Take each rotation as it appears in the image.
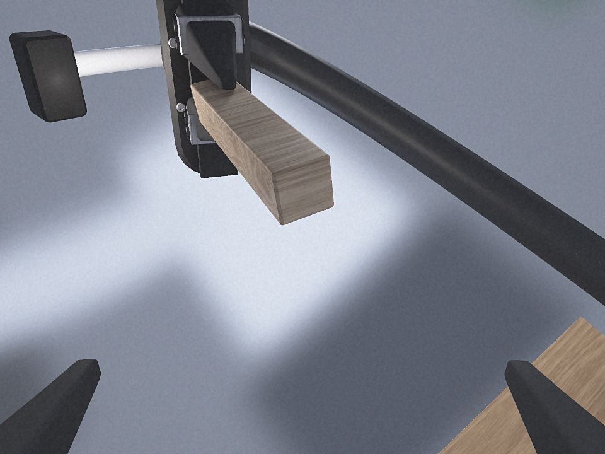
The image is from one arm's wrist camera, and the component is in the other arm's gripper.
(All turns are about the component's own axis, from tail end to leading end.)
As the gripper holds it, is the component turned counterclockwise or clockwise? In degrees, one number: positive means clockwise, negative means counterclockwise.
-9
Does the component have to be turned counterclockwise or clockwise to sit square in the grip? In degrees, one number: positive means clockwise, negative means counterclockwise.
9
